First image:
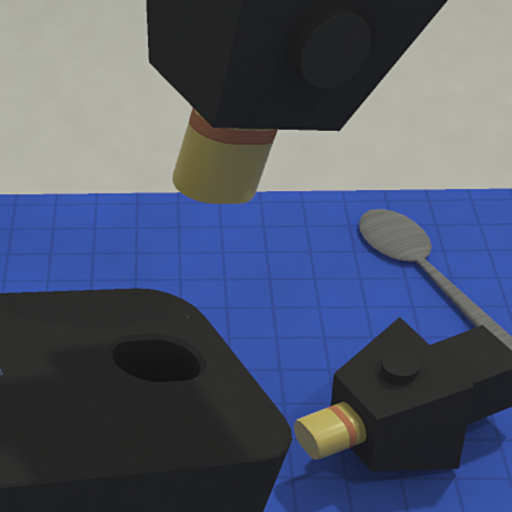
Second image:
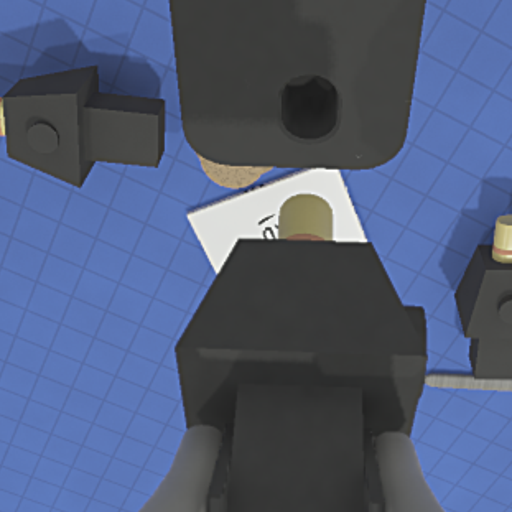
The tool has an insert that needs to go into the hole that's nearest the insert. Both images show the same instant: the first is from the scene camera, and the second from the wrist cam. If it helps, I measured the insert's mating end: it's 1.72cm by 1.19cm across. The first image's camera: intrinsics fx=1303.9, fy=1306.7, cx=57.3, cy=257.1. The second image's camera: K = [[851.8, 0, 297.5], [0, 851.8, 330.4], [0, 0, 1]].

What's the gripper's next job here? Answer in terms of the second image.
It's lined up and straight, so push it straight in.
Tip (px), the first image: (212, 188)
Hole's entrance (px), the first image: (157, 357)
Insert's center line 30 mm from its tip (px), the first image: (259, 44)
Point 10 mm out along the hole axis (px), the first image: (170, 317)
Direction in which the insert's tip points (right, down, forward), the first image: [-0.22, 0.84, 0.50]
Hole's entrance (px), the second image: (309, 110)
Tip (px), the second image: (305, 221)
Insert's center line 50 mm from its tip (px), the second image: (299, 407)
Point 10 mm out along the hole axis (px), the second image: (308, 135)
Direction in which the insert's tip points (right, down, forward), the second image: [0.03, -0.77, 0.63]
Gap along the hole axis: 40.4 mm
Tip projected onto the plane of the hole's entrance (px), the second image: (309, 110)
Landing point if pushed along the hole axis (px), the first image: (157, 357)
